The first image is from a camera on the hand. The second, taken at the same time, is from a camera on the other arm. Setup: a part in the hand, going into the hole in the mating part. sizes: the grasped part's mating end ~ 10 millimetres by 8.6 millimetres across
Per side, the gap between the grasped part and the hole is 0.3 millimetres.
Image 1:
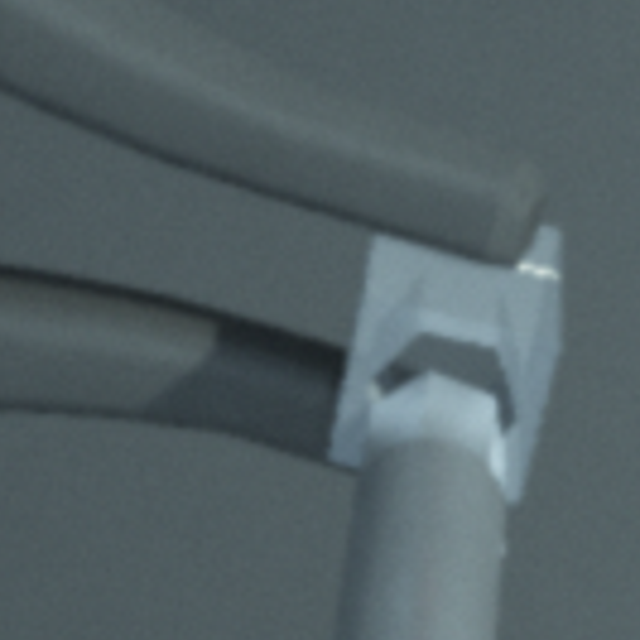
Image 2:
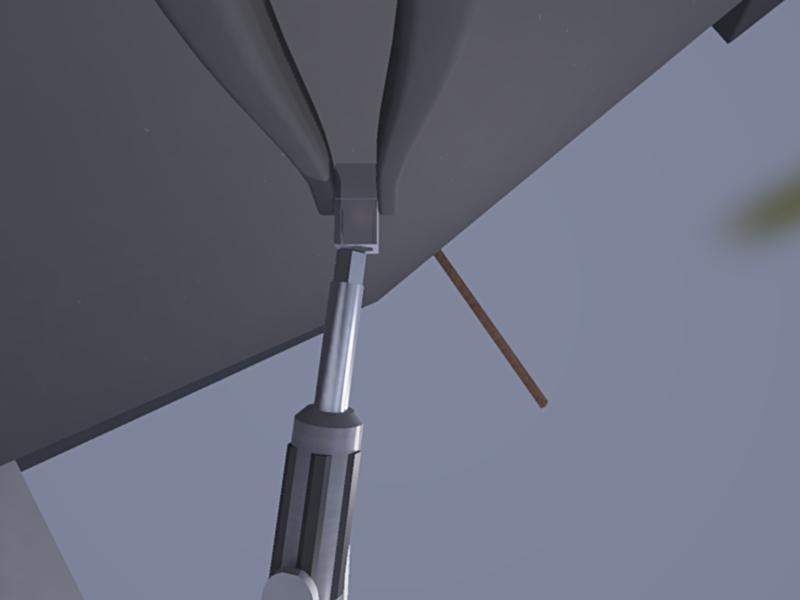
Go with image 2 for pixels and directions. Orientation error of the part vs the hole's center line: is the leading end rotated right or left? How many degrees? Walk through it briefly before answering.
Leading end at (351, 251)
50 mm back along its center line: (329, 420)
If it were straight, that would be at (349, 421)
The difference has a component of 21.0 px left
At about 3.48 px/mm, that's 21.0 / 3.48 = 6.0 mm
Its rear end leans asin(6.0 / 50) = 7° that way, so its leading end points right
Final answer: 7° right
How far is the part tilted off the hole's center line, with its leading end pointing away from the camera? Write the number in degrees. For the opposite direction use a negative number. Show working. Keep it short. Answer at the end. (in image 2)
Leading end at (351, 251)
50 mm back along its center line: (329, 420)
If it were straight, that would be at (349, 421)
The difference has a component of 0.6 px farther from the camera
At about 0.79 px/mm, that's 0.6 / 0.79 = 0.8 mm
Its rear end leans asin(0.8 / 50) = 1° that way, so its leading end points closer to the camera
Final answer: -1
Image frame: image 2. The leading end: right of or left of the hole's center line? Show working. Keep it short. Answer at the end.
Leading end at (351, 251), hole at (357, 249)
Gap along the axis ≈ 0.6 mm
Pushed straight in, it lands at (351, 249)
Its miss has a component of 6.1 px left
Scale that way ≈ 3.35 px/mm
Offset = 6.1 / 3.35 = 1.8 mm
Final answer: left
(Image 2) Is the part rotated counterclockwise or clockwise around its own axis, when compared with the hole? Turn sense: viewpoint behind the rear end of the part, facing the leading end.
clockwise
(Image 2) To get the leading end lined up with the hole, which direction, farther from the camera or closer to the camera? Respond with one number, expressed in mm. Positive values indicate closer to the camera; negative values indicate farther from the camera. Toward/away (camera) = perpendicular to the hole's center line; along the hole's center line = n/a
0.3
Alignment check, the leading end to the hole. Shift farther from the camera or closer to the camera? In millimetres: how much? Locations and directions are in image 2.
0.3 mm closer
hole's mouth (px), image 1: (442, 402)
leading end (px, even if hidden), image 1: (438, 431)
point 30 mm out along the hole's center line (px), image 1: (425, 592)
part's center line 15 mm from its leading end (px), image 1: (424, 545)
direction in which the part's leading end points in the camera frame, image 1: [0.05, -0.65, 0.76]
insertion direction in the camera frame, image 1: [0.03, -0.55, 0.83]
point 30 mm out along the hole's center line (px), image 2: (356, 350)
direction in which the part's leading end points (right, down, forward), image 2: [0.12, -0.99, 0.08]
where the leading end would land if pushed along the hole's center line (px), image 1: (438, 427)
